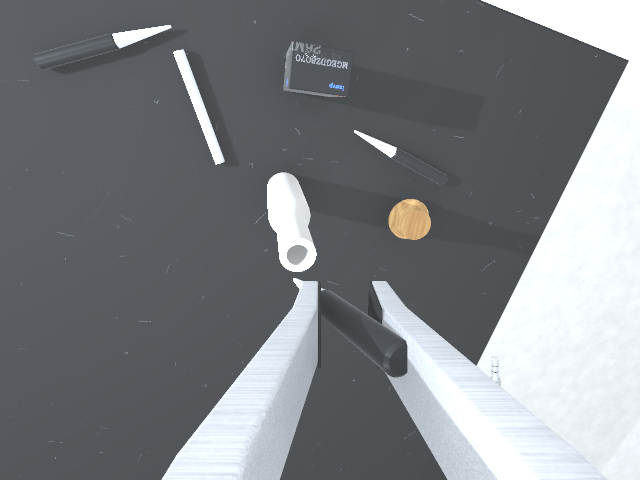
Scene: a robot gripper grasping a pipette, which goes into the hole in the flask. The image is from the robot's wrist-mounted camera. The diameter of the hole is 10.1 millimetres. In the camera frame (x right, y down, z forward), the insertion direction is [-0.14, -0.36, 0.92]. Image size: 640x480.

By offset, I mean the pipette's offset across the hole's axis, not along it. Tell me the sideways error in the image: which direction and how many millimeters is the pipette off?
Left, 3.5 mm
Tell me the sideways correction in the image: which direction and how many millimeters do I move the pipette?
Right, 3.5 mm
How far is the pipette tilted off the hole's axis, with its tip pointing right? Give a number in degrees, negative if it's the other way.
-15.2
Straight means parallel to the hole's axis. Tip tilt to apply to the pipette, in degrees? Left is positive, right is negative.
-15.2°
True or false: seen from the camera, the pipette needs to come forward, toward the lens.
True
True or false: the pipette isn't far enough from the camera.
False
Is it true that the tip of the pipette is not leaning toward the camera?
Yes
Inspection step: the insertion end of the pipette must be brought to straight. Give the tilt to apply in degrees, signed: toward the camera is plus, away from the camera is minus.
10.9°
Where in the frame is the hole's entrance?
(297, 255)
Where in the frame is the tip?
(294, 279)
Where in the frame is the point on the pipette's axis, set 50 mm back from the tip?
(340, 314)
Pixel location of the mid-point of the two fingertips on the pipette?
(344, 306)
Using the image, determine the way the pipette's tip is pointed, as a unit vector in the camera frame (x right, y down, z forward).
[-0.37, -0.13, 0.92]
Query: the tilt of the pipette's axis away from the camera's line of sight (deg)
22.1°
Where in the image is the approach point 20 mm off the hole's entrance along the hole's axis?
(302, 275)
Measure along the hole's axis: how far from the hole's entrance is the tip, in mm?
1.7 mm
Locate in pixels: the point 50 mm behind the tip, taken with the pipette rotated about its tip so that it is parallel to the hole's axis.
(306, 350)
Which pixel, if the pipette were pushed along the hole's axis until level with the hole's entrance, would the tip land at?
(294, 277)
